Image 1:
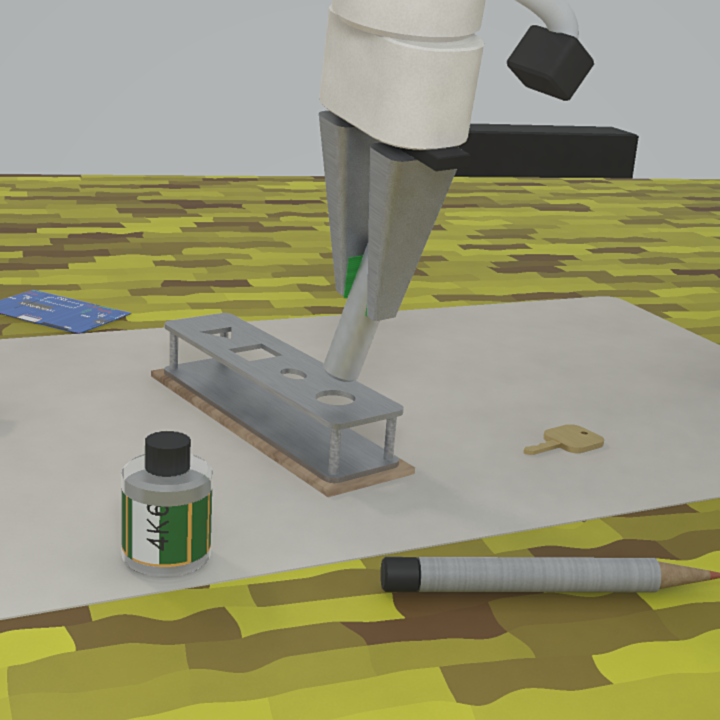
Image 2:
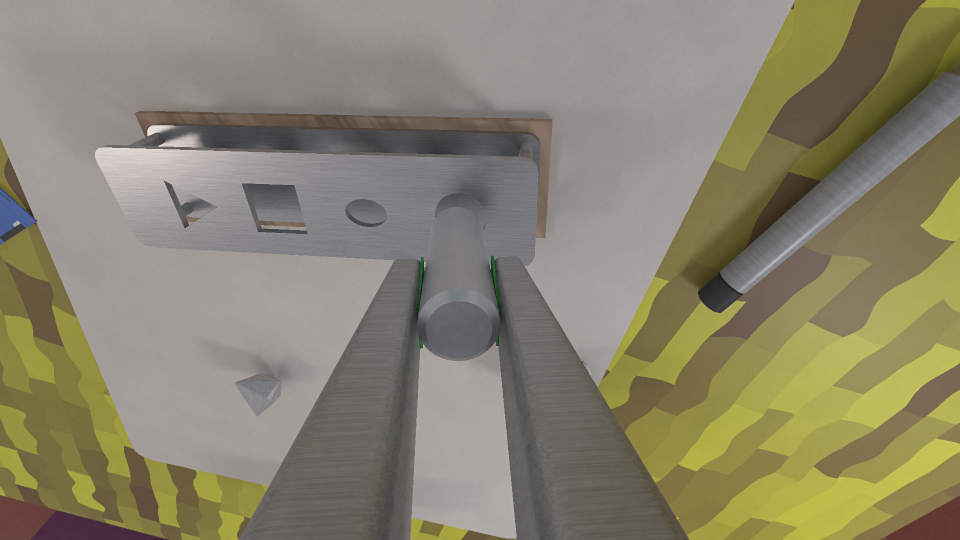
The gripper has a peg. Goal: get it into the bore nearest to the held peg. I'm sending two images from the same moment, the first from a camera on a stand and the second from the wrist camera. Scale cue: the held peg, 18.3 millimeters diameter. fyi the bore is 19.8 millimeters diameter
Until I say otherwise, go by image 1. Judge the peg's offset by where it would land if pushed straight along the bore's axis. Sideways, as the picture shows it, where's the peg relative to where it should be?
Too far right
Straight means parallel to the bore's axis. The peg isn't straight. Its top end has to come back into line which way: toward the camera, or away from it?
away
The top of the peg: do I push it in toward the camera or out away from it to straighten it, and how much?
Out away from the camera, 2 degrees
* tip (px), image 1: [339, 374]
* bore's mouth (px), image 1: [335, 397]
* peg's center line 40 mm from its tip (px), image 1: [366, 301]
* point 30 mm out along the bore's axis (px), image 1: [339, 339]
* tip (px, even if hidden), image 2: [456, 230]
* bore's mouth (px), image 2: [460, 217]
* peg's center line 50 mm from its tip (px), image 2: [458, 292]
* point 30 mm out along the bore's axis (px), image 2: [445, 260]
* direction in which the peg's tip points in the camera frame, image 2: [-0.07, -0.39, 0.92]
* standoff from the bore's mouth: 11.9 mm
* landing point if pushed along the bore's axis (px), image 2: [462, 215]
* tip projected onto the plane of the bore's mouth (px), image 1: [337, 397]
